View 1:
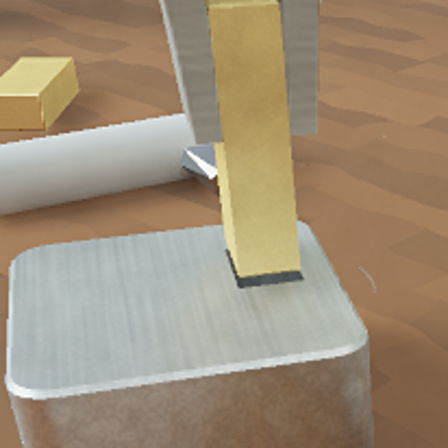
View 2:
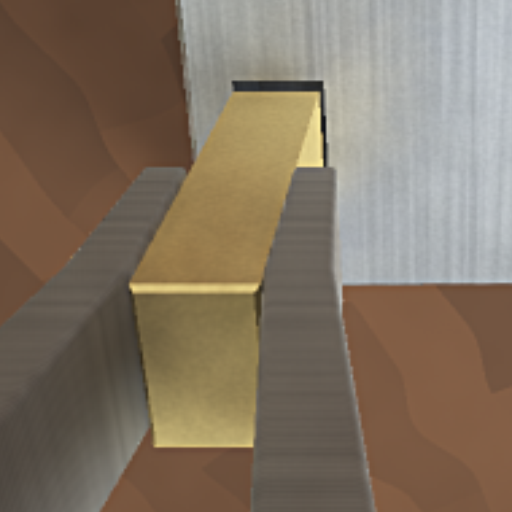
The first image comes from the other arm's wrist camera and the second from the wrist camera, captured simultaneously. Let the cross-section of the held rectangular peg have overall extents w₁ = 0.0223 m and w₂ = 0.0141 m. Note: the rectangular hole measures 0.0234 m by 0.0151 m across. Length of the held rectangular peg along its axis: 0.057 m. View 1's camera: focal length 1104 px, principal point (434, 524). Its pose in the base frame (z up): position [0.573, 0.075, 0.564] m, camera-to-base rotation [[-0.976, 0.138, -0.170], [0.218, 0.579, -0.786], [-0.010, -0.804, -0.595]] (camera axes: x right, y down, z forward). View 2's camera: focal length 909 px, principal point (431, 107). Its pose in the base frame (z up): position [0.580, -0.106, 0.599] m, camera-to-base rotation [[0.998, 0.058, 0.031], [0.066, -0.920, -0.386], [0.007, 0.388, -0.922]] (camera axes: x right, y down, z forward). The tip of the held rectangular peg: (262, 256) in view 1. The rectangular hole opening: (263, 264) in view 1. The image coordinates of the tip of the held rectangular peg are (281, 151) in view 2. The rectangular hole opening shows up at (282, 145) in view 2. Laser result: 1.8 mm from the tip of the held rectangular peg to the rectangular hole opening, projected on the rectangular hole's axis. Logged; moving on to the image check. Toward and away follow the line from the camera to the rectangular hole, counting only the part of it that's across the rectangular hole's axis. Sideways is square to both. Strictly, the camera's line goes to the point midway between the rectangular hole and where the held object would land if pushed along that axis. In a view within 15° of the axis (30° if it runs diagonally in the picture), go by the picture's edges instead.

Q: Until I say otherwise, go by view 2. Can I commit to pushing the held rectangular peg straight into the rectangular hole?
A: Yes. It's lined up and straight, so push it straight in.
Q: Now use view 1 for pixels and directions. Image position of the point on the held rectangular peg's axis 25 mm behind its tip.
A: (251, 148)
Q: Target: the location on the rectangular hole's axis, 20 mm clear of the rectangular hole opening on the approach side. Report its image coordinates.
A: (254, 179)
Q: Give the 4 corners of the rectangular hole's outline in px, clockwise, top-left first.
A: (224, 249), (286, 241), (304, 280), (238, 288)
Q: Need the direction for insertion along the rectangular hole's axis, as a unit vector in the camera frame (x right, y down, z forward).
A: [0.01, 0.80, 0.59]
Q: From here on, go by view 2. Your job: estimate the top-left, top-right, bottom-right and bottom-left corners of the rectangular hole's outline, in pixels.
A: (232, 81), (323, 80), (329, 205), (243, 205)
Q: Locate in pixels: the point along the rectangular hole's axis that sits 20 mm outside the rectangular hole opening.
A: (263, 201)
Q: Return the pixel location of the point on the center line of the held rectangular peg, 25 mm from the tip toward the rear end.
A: (254, 227)
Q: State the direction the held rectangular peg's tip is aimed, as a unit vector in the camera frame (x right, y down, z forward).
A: [0.00, -0.39, 0.92]
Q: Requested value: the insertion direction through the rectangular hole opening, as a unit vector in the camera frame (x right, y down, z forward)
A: [-0.01, -0.39, 0.92]
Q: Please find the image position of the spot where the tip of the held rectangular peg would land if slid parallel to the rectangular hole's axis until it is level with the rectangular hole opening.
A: (282, 147)
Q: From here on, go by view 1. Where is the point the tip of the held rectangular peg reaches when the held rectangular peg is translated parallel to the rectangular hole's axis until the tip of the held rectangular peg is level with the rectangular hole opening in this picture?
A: (263, 263)
